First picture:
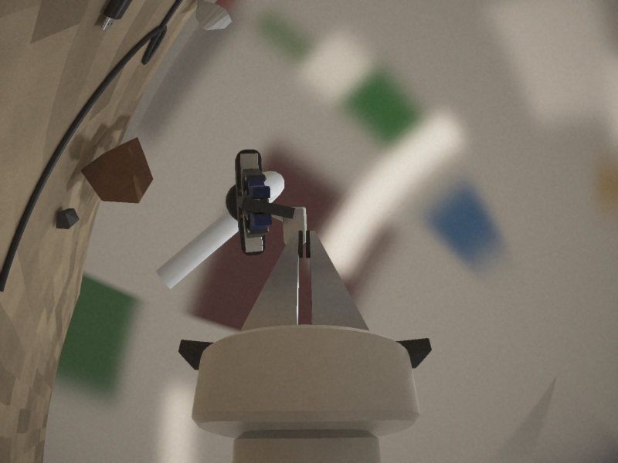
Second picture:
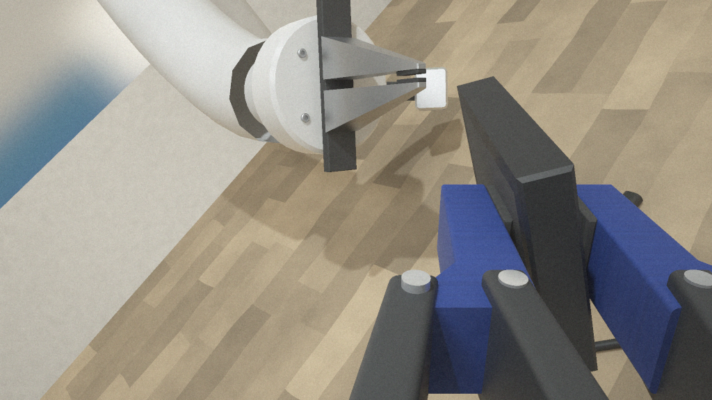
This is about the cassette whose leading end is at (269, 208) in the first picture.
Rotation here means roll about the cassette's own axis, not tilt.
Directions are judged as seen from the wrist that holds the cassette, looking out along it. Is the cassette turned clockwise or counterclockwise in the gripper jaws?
counterclockwise
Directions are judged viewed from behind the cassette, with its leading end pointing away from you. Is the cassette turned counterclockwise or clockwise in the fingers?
counterclockwise
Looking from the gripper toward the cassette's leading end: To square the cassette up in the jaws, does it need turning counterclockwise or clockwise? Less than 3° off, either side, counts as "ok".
clockwise
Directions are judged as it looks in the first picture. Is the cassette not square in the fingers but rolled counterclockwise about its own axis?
no
